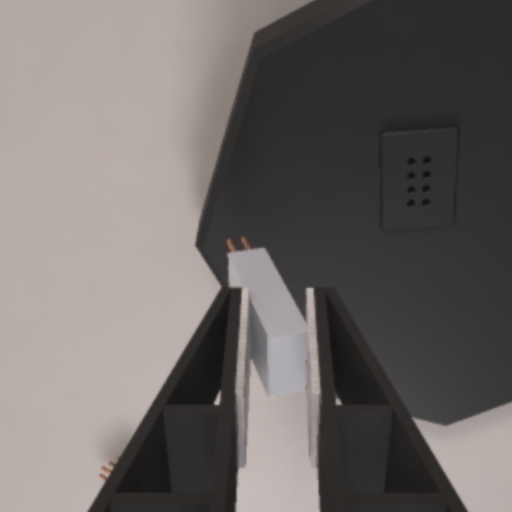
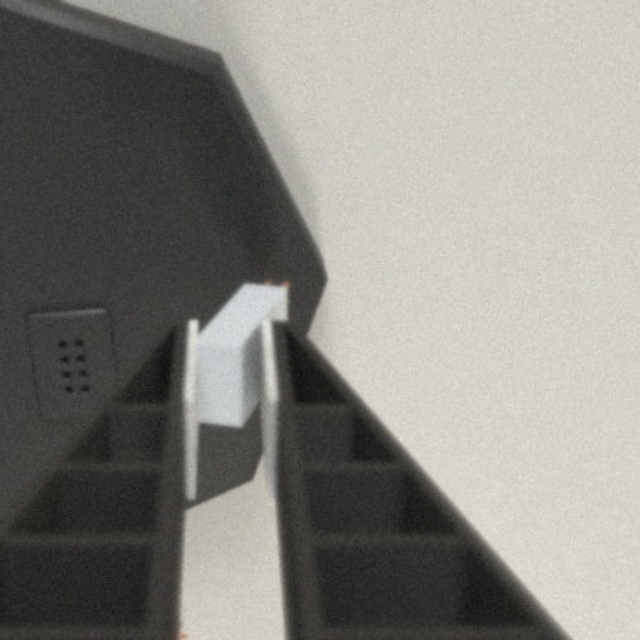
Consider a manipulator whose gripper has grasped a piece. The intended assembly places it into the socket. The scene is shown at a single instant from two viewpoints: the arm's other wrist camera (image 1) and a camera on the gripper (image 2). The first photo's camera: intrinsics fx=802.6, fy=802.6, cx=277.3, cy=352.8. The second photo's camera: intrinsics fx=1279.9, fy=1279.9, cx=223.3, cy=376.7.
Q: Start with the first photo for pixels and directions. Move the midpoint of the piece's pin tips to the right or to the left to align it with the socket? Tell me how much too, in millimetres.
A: 32 mm right
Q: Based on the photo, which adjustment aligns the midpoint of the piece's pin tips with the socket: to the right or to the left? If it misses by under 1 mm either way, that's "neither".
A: right
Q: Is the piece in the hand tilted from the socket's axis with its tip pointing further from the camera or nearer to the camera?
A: nearer
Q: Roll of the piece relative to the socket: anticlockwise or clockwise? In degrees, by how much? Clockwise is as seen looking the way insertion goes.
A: 5° clockwise
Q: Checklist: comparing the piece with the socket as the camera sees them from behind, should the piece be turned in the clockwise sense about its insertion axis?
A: No
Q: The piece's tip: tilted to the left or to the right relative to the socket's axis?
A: left
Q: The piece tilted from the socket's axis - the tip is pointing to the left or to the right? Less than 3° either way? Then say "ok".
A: left
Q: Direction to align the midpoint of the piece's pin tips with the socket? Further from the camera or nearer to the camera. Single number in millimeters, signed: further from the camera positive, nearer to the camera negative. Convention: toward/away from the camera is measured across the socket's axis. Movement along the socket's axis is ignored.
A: -7
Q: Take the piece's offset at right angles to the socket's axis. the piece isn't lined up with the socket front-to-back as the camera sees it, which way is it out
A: back, away from the camera
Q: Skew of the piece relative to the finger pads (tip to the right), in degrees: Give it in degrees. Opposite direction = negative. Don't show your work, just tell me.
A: -16
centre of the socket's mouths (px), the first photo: [419, 182]
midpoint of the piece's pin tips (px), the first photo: [237, 259]
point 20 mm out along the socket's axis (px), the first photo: [438, 237]
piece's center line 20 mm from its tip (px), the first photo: [268, 323]
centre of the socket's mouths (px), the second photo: [73, 367]
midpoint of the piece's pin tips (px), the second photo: [276, 308]
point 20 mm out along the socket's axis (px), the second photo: [58, 423]
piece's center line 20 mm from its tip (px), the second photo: [240, 355]
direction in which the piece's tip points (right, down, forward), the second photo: [0.28, -0.36, 0.89]
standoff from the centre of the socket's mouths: 6 mm
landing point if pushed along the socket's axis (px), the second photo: [275, 295]
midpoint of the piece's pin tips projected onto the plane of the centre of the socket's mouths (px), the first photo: [238, 244]
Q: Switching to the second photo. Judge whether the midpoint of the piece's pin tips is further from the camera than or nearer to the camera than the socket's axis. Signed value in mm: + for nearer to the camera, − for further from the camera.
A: +15
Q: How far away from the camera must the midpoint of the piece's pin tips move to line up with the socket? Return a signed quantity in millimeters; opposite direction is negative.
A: +15
